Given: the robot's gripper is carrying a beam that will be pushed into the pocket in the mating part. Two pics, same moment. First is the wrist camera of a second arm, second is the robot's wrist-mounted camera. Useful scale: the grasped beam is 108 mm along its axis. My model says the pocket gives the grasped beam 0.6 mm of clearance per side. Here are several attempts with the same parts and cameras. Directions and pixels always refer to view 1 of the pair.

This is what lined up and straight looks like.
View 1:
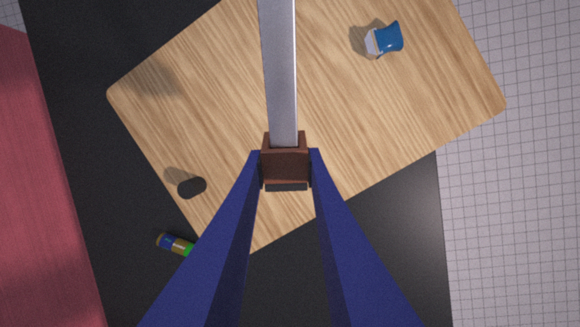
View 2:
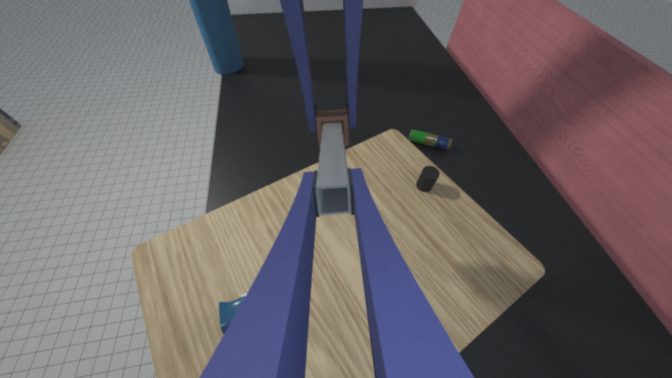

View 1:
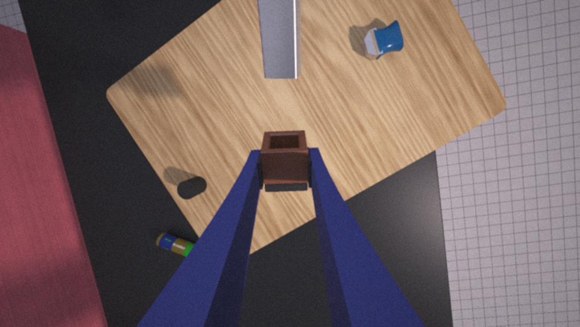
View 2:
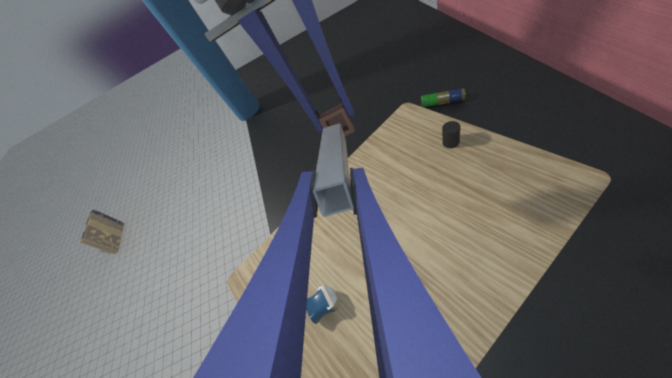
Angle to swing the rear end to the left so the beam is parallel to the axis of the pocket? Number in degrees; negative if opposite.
0
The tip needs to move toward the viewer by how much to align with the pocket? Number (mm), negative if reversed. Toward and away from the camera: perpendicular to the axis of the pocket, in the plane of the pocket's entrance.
-2.6
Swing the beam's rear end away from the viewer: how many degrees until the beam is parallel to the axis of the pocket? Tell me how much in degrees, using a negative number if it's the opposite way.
0
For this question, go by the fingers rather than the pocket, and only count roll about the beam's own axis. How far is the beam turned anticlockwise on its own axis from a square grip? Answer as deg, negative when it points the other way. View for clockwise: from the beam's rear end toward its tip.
13
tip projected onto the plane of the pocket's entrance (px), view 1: [286, 142]

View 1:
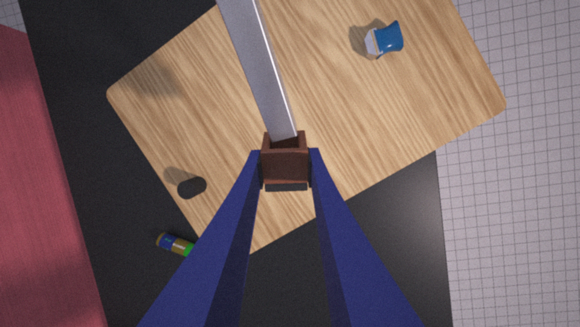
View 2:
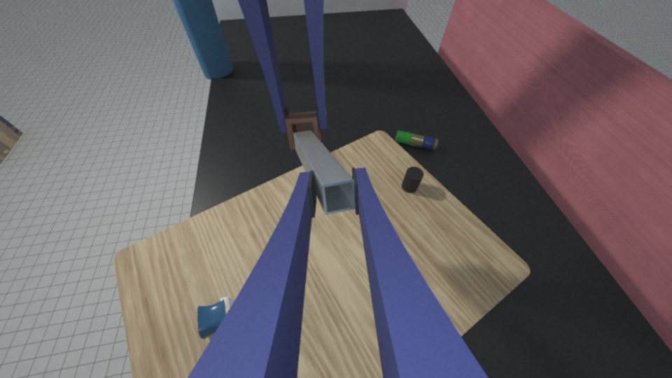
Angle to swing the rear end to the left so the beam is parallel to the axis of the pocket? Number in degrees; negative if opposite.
-14
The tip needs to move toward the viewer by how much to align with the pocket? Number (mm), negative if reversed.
5.0
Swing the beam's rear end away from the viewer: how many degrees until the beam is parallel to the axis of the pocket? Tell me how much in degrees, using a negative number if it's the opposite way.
2
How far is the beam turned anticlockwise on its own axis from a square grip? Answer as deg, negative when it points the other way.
0
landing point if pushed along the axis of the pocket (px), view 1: [284, 136]

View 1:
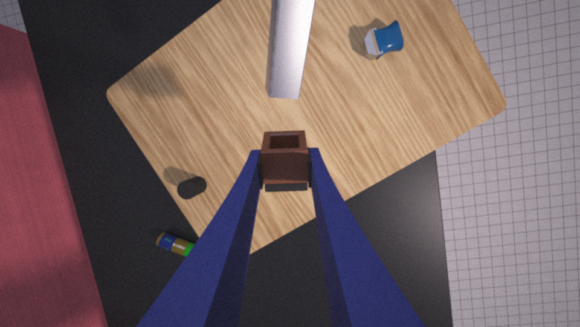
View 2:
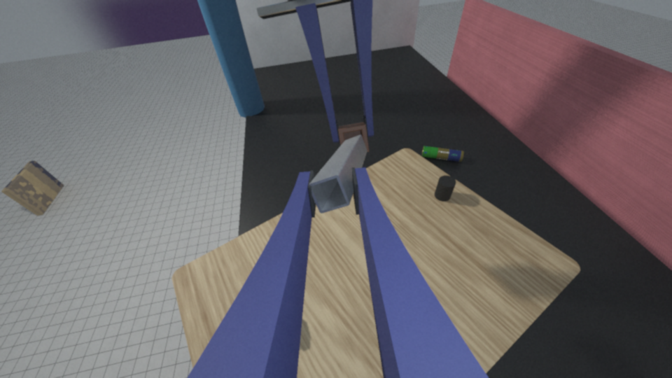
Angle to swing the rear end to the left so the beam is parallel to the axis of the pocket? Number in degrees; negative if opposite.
10
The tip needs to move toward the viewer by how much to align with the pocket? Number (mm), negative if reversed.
0.0
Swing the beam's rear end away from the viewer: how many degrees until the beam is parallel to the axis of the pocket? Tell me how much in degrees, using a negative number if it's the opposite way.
1
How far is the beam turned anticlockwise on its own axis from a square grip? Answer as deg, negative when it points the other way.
18
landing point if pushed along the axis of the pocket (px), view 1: [284, 140]

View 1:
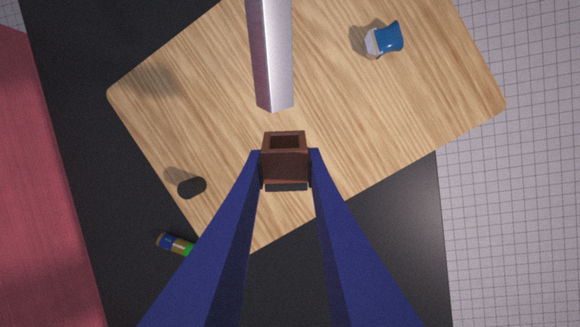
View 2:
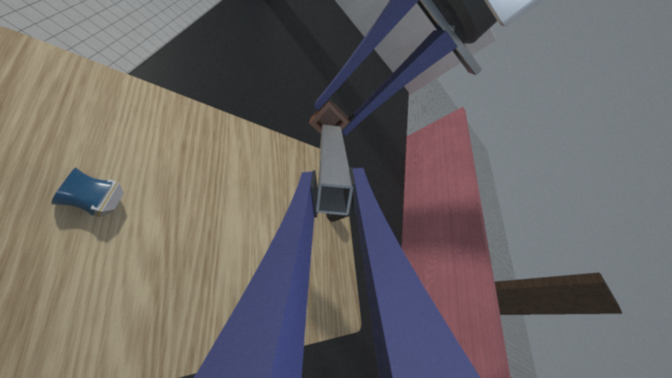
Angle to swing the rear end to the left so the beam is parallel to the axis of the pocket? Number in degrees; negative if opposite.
0
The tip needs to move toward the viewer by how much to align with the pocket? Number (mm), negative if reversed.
3.5
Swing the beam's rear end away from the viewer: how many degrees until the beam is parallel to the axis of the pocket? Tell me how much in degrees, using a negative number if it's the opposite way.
0
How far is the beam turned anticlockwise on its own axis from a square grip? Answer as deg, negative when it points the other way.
-11
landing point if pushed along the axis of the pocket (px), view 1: [277, 137]
